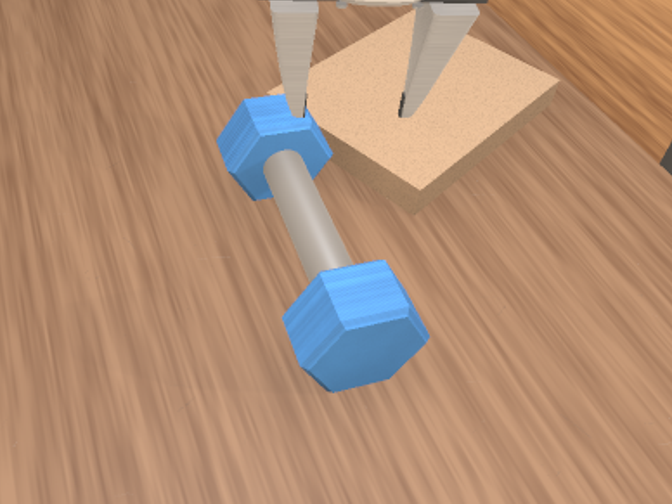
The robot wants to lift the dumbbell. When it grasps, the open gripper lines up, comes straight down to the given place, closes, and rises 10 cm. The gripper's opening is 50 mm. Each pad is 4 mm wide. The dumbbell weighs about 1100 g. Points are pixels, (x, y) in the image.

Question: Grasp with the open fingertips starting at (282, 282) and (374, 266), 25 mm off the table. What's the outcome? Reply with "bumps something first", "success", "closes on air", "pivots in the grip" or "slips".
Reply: pivots in the grip
